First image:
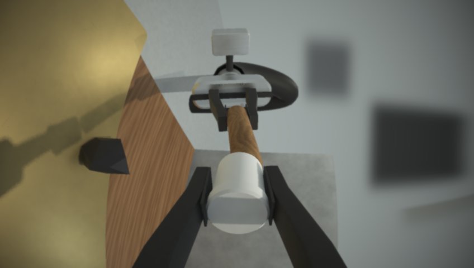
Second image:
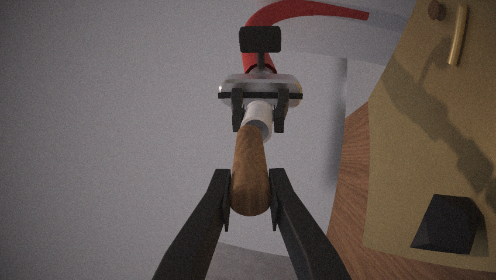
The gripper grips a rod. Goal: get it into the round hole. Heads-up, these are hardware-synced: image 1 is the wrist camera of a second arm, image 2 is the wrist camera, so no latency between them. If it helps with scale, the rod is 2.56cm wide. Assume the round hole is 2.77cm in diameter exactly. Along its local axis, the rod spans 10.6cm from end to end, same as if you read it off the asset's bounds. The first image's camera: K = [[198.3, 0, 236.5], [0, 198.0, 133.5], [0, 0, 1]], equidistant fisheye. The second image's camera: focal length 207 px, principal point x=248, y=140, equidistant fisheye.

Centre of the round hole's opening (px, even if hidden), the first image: x=239, y=172
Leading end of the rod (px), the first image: x=247, y=166
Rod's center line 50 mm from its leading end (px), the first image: x=241, y=135
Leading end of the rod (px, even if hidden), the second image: x=249, y=135
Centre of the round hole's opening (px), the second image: x=255, y=131
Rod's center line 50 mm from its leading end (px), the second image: x=249, y=158
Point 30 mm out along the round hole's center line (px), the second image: x=252, y=146
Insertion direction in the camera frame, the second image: [0.13, -0.51, 0.85]
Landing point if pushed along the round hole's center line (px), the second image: x=250, y=131
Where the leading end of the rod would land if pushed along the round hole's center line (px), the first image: x=247, y=172
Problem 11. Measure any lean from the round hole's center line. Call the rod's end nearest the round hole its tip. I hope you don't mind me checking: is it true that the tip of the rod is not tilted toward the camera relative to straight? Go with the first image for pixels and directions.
Yes
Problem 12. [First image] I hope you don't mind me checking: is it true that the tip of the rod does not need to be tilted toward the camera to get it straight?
No
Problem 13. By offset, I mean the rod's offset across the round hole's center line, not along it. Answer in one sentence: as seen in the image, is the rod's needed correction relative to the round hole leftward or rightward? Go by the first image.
Its needed correction is leftward.
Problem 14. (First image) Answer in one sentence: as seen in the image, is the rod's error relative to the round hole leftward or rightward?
Its error is rightward.
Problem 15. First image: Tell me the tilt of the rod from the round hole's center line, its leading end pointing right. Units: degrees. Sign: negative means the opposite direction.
8
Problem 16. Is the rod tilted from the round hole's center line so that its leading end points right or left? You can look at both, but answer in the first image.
Right
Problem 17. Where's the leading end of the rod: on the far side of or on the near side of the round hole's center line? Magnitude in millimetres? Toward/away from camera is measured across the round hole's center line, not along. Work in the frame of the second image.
Far side, 2 mm
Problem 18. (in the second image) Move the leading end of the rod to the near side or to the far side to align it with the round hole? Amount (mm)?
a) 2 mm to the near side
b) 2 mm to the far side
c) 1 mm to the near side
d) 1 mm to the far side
a
